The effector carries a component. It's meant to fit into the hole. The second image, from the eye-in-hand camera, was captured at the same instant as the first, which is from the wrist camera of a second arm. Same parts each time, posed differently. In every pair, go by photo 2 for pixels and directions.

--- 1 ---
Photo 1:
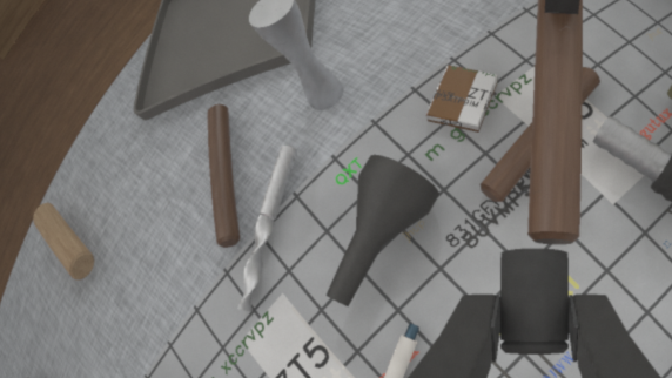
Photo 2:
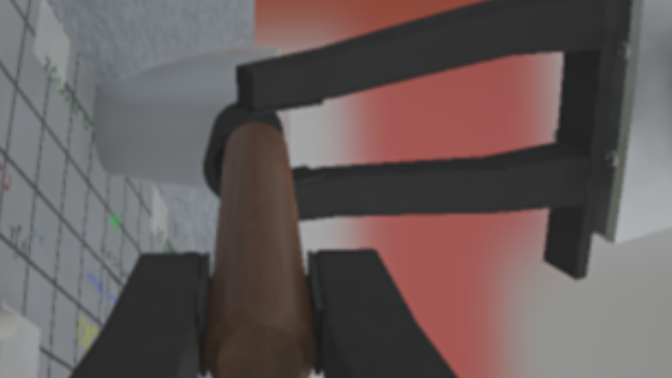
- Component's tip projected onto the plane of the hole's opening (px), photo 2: (256, 147)
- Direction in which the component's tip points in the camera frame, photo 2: [-0.01, -0.44, 0.90]

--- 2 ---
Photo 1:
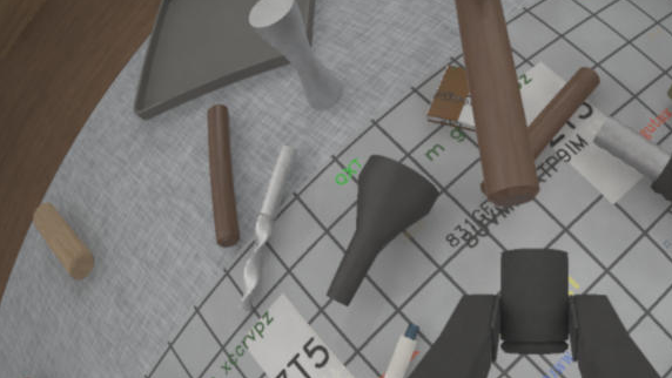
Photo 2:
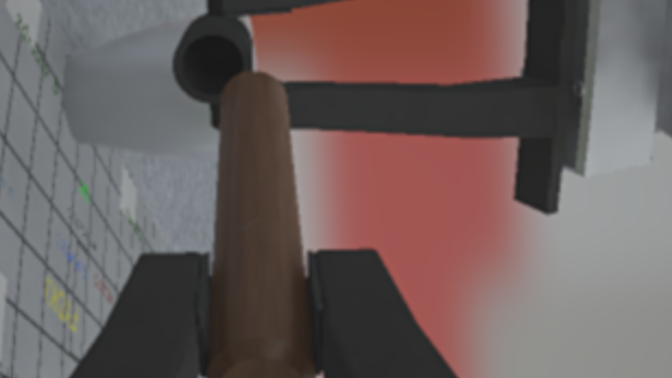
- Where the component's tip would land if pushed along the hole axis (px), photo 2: (253, 85)
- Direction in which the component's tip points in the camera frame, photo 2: [-0.01, -0.59, 0.81]

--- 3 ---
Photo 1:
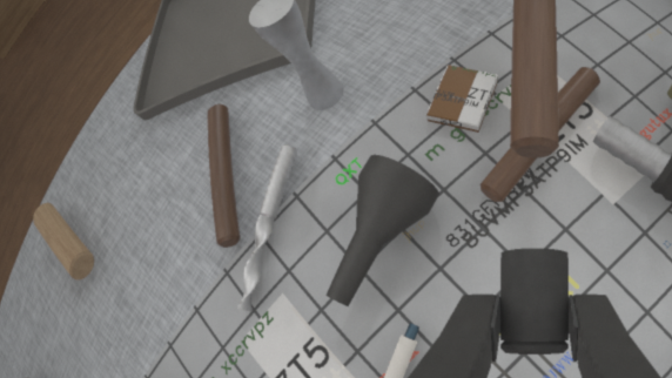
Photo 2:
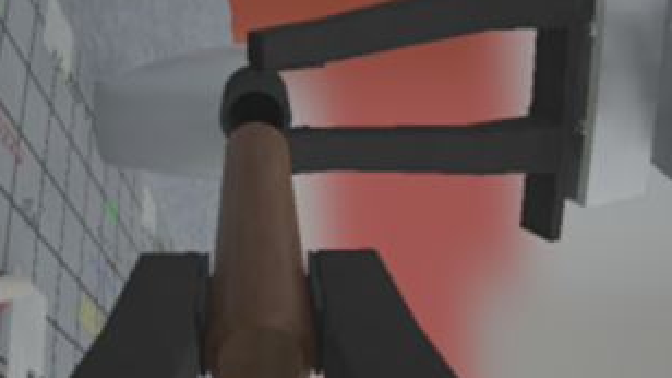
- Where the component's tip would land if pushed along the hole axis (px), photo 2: (255, 118)
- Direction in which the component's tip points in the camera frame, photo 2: [-0.01, -0.44, 0.90]

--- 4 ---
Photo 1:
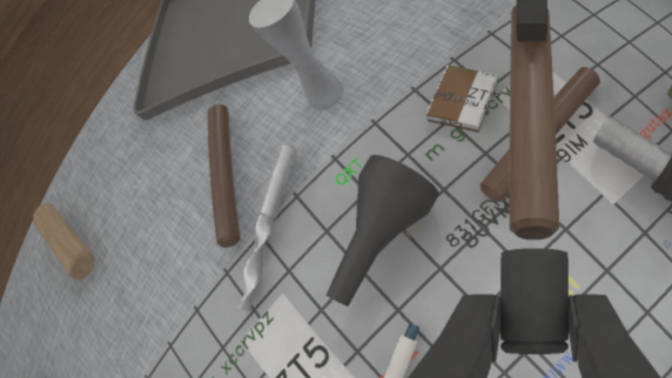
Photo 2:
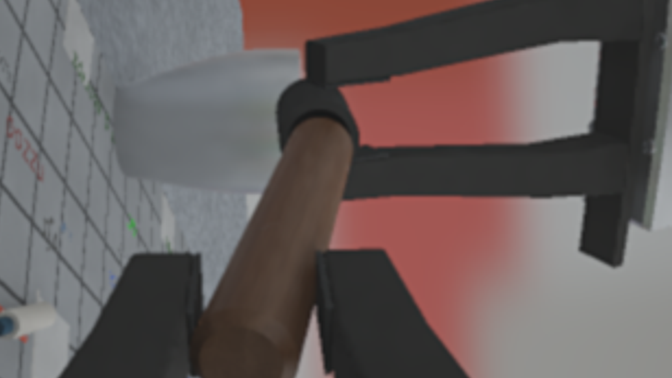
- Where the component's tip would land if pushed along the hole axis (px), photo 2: (319, 139)
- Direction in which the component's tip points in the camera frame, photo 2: [0.18, -0.45, 0.88]

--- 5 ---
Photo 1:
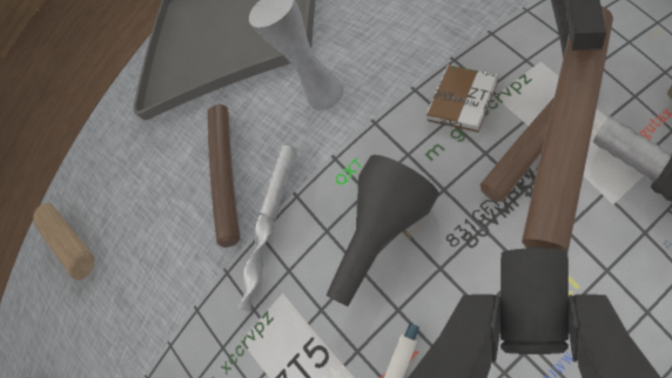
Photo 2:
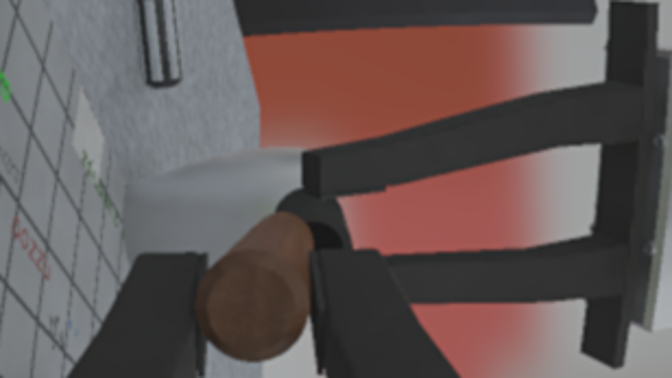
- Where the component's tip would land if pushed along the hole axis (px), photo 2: (281, 240)
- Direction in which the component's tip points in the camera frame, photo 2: [0.07, -0.15, 0.99]

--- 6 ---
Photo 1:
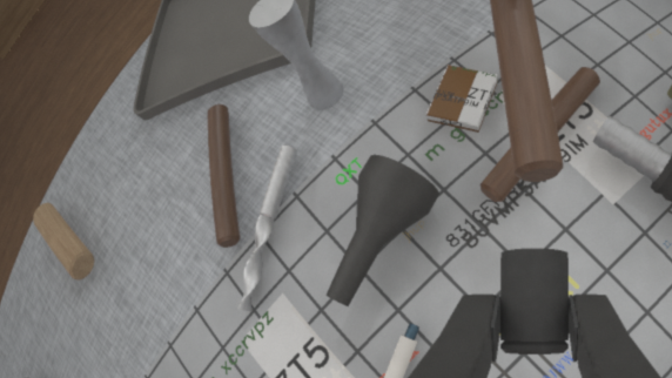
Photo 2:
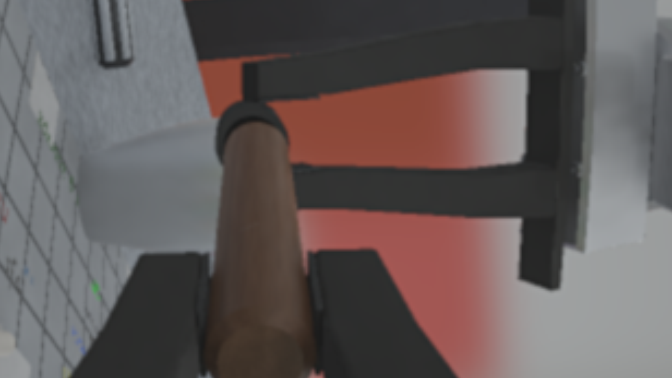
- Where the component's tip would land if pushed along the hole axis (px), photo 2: (253, 138)
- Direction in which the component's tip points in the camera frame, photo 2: [-0.01, -0.44, 0.90]
